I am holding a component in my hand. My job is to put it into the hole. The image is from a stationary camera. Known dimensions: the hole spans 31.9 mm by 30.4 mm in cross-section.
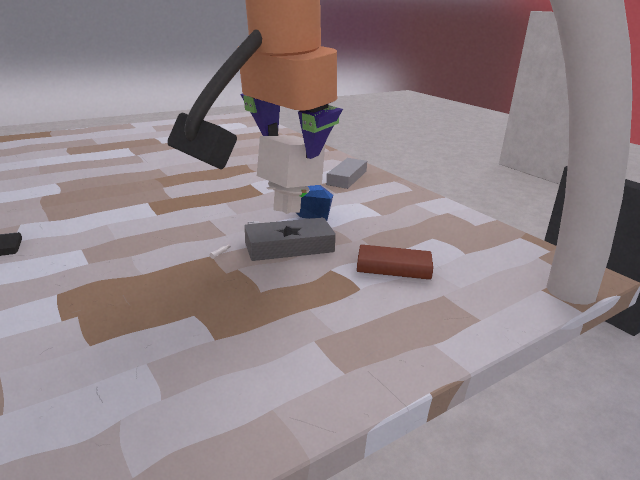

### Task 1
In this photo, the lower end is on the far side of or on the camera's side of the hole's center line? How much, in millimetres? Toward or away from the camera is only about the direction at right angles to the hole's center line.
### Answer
Hard to tell from this view: somewhere between 13.0 mm to the camera's side and 1.0 mm to the camera's side. A closer look or another angle would help.
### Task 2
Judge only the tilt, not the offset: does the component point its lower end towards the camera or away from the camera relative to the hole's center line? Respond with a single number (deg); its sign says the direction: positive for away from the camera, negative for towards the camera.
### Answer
-7
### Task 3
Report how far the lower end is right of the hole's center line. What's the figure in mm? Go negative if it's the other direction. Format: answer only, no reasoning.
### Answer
-3.7
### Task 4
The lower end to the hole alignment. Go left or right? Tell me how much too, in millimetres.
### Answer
right, 3.7 mm
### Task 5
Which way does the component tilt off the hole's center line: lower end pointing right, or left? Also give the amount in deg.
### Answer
left, 4 degrees
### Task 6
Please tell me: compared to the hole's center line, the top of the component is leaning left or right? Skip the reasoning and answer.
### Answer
right
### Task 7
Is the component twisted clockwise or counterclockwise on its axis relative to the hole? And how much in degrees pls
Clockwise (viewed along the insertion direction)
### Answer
counterclockwise, 24 degrees
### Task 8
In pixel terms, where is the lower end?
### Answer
(286, 210)
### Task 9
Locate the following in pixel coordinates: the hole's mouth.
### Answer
(289, 230)
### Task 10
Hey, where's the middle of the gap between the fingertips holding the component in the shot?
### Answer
(291, 149)
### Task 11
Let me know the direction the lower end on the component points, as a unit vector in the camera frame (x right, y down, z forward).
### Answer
[-0.10, 0.94, 0.34]
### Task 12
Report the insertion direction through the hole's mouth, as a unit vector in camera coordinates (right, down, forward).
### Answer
[-0.03, 0.89, 0.45]
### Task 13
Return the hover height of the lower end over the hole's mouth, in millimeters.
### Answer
28.9 mm
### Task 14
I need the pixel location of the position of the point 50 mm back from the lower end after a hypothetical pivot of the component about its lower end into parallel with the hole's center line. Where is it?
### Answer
(286, 169)
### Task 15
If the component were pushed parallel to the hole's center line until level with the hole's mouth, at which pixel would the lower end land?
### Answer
(286, 232)
